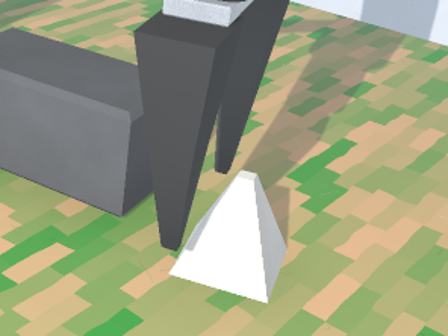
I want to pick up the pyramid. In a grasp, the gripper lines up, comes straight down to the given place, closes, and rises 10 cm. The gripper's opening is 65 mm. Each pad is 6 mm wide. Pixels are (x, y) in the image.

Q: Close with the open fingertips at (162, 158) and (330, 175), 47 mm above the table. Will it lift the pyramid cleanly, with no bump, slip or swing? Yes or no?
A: No
